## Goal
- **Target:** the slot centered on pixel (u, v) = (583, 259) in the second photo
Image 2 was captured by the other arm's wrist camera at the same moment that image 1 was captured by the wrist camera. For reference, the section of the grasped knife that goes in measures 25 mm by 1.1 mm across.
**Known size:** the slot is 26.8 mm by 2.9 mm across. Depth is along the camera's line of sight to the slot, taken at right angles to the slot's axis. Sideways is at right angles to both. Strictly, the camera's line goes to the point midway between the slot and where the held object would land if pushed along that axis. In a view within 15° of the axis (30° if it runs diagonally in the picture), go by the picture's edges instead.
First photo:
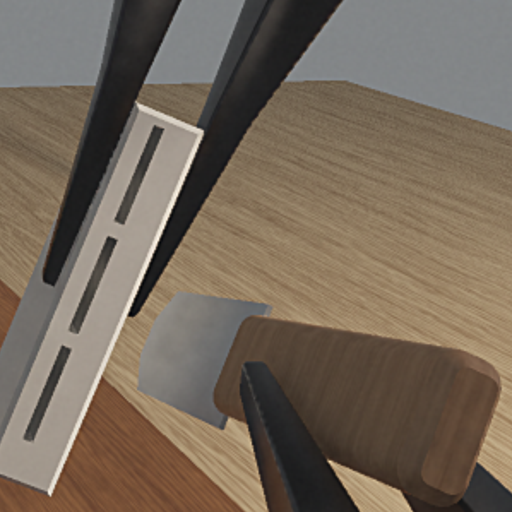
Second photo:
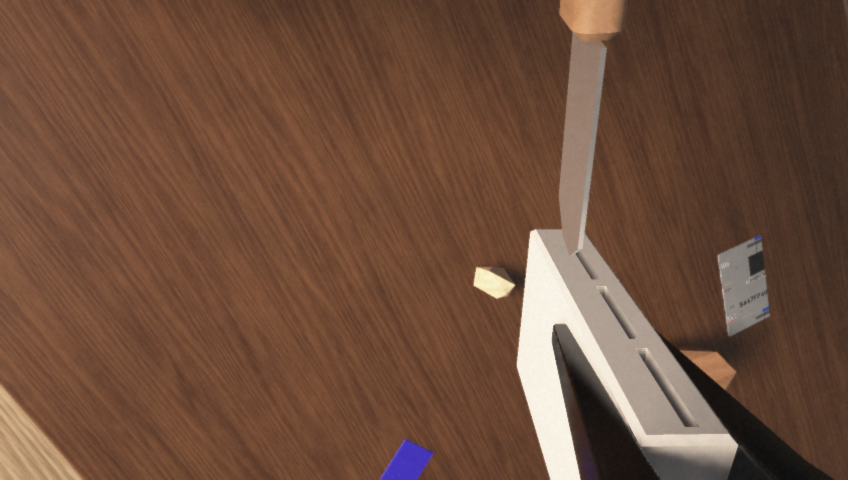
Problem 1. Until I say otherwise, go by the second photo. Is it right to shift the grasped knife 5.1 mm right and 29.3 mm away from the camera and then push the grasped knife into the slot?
Not yet. Swing the grasped knife's tail end 11° away from the camera, pivoting on its leading end. Twist it 3° counterclockwise, as seen from its tail end. Then make that move, and guide it straight in.
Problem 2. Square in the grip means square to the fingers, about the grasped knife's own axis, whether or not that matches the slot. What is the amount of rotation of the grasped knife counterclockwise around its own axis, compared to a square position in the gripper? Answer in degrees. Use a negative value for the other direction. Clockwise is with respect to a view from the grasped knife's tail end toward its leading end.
-24
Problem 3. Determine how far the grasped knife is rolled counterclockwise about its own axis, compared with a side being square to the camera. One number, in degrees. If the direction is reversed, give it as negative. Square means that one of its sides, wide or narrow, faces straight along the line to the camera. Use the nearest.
14
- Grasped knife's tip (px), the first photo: (148, 337)
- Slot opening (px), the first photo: (47, 394)
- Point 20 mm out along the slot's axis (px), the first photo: (54, 418)
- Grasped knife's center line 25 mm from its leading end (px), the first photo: (186, 349)
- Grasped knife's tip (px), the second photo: (567, 245)
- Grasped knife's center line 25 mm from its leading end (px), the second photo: (575, 160)
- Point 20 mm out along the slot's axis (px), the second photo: (592, 200)
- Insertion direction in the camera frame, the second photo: [-0.02, 0.91, 0.41]
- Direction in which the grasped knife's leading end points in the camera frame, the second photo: [0.06, 0.82, 0.57]
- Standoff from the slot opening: 17.1 mm
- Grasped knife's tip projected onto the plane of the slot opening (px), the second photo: (559, 301)
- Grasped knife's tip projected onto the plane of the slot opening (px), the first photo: (136, 322)
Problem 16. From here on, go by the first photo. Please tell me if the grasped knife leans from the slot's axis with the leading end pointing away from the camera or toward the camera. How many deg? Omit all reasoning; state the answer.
Away, 3°
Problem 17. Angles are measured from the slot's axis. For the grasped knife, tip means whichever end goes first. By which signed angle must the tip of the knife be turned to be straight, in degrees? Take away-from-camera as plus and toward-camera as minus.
-3°
